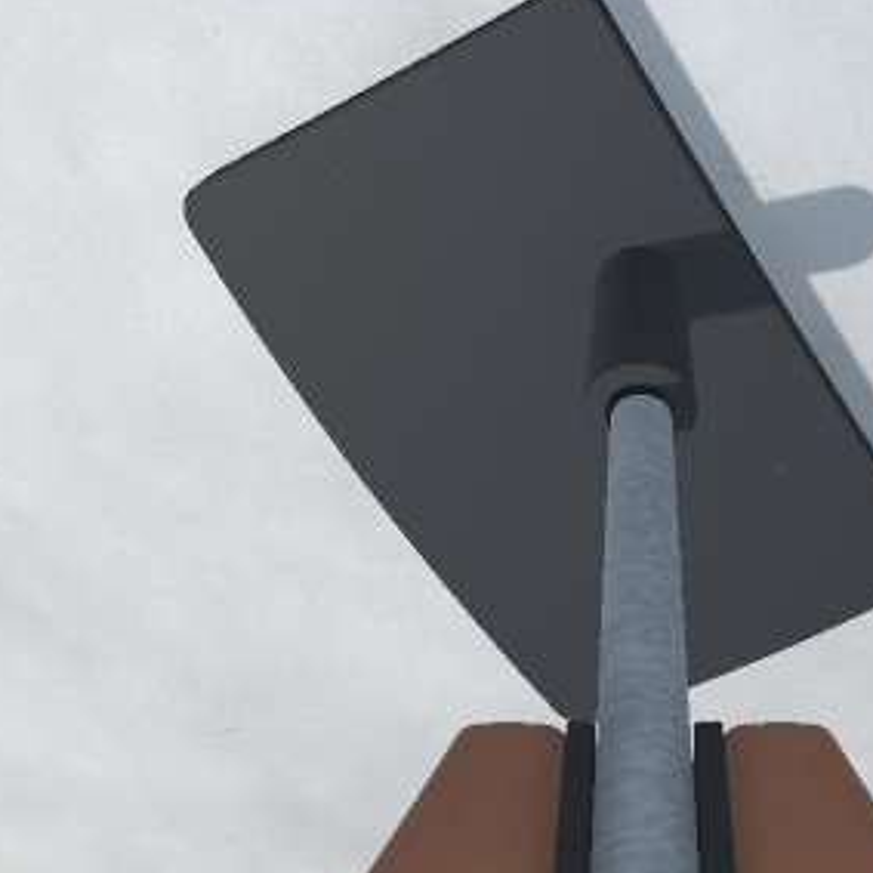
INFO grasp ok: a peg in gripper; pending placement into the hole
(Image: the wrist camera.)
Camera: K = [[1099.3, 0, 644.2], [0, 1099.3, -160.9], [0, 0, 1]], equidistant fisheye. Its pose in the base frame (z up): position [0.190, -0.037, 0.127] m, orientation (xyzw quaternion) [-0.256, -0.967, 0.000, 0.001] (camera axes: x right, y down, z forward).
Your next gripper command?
It's lined up and straight, so push it straight in.

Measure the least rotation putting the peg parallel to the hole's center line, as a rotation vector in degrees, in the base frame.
[0, 0, 0]

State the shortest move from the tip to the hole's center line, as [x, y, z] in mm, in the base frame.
[0.1, -0.1, 0.0]

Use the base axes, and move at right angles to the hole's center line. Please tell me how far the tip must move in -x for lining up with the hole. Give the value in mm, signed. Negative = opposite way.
-0.1
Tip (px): (641, 420)
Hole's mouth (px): (639, 412)
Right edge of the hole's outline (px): (674, 412)
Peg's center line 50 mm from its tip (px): (644, 857)
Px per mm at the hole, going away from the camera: 9.1
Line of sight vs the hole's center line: 30°
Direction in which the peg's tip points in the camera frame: [-0.01, 0.00, 1.00]
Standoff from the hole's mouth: 1.4 mm
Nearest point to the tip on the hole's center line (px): (639, 419)
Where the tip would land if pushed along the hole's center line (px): (641, 412)
